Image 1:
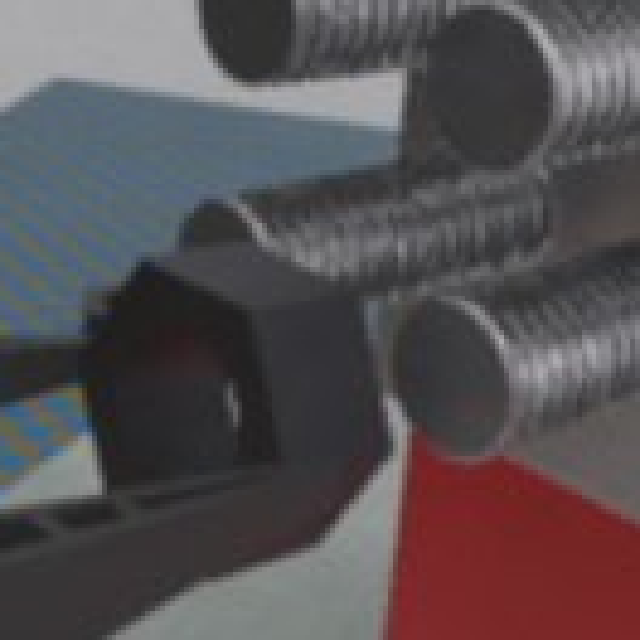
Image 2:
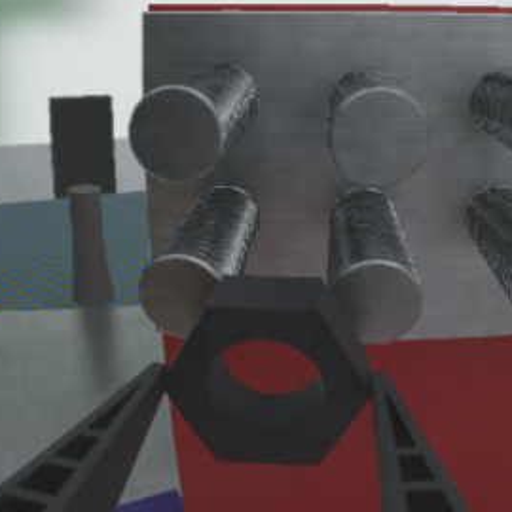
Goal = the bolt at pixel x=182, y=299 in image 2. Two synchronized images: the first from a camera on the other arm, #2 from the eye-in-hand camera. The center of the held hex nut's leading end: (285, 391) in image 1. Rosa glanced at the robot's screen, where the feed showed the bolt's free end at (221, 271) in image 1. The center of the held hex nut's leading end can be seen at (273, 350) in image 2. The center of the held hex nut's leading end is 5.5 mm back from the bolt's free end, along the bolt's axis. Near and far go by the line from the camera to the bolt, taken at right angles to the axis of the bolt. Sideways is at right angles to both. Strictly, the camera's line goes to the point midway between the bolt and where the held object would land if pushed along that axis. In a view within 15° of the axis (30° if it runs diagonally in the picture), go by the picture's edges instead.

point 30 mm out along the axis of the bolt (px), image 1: (22, 318)
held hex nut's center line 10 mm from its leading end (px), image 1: (222, 406)
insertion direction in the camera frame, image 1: [0.67, -0.12, 0.73]
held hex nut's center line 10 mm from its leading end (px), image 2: (268, 373)
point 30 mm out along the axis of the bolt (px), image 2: (141, 372)
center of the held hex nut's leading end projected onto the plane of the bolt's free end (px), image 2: (275, 337)
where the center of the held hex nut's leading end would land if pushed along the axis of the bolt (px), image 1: (318, 381)
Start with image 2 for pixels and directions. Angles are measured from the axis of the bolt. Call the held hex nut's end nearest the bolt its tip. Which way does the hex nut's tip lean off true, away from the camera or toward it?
Away
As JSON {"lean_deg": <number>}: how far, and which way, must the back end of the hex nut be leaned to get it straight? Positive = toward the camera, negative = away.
{"lean_deg": -3}
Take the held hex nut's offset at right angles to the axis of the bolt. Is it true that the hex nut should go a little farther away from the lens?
No
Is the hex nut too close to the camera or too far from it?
Too far
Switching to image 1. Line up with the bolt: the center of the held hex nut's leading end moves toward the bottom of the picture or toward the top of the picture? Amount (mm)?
16.2 mm up
